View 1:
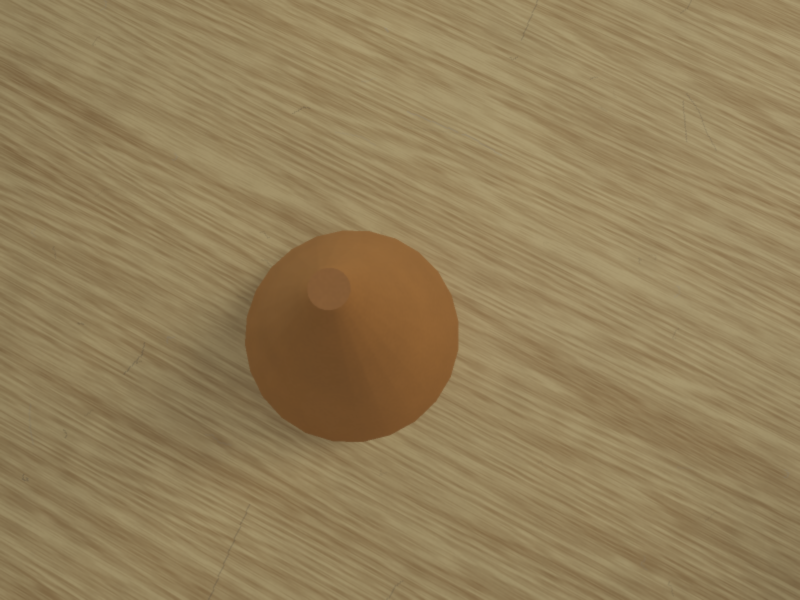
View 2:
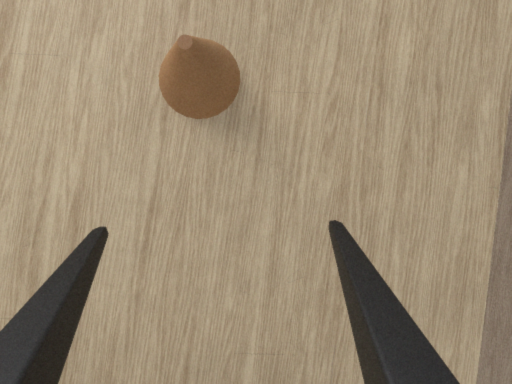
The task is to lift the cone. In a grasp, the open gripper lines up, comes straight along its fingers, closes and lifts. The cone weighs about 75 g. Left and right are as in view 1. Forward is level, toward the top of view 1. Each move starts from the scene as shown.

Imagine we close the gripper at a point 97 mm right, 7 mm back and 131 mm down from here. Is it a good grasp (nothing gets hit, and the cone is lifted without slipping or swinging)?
No.

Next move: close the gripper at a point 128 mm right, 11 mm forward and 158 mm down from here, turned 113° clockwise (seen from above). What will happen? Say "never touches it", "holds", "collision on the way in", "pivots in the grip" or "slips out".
slips out

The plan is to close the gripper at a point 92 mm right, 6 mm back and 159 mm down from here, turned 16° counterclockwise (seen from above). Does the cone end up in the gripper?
No.

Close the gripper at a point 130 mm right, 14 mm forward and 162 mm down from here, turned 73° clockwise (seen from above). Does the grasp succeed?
No

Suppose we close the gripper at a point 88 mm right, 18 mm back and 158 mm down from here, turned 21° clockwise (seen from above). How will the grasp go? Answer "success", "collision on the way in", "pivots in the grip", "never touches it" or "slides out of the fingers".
collision on the way in

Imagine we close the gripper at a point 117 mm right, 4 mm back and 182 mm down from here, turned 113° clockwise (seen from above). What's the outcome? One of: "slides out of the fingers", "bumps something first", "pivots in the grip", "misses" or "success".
bumps something first

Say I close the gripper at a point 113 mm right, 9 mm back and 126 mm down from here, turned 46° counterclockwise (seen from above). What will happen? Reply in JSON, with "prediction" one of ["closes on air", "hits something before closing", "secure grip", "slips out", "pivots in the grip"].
{"prediction": "secure grip"}
